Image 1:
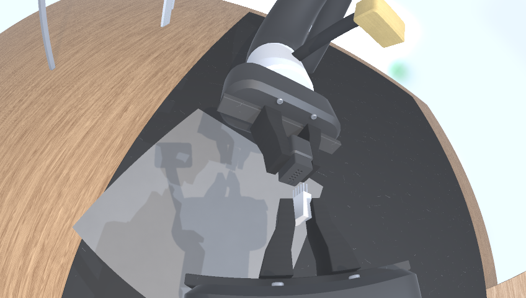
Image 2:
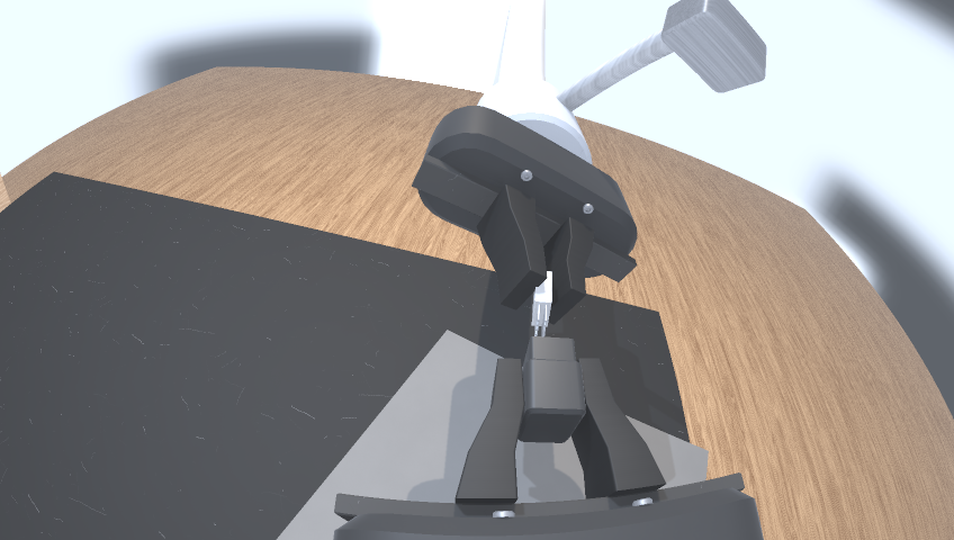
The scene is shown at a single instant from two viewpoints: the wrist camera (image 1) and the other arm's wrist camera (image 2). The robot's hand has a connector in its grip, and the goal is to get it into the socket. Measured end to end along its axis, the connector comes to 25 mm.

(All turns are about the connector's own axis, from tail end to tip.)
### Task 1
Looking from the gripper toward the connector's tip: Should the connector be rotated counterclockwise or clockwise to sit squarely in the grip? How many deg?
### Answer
29° counterclockwise

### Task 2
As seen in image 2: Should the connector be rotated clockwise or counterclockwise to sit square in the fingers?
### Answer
Clockwise

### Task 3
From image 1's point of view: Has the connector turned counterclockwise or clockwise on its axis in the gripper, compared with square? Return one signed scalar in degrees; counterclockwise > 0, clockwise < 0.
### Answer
-29
